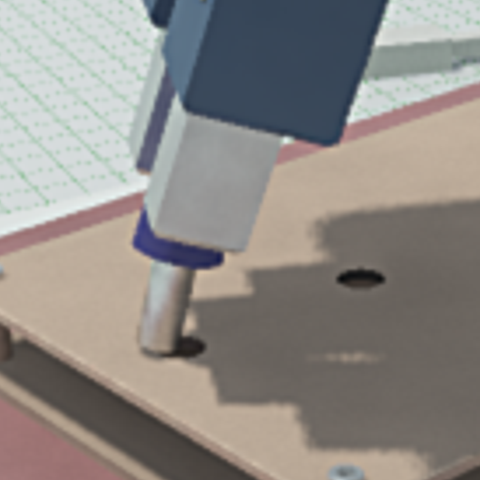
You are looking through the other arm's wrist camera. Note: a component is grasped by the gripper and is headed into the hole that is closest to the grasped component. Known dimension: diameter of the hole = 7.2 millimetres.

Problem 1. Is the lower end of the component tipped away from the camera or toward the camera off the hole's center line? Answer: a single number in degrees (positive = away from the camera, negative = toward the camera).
-6
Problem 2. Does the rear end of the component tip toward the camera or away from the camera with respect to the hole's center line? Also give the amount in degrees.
6° away
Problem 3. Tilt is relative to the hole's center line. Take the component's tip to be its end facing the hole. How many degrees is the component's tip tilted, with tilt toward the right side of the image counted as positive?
-14°
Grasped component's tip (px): (157, 343)
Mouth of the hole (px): (180, 347)
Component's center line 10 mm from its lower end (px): (172, 276)
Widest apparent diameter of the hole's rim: 51 px
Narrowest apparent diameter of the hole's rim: 23 px
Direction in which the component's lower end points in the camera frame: [-0.21, 0.90, 0.39]
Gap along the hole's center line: 1.0 mm
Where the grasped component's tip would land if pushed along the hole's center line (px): (157, 349)
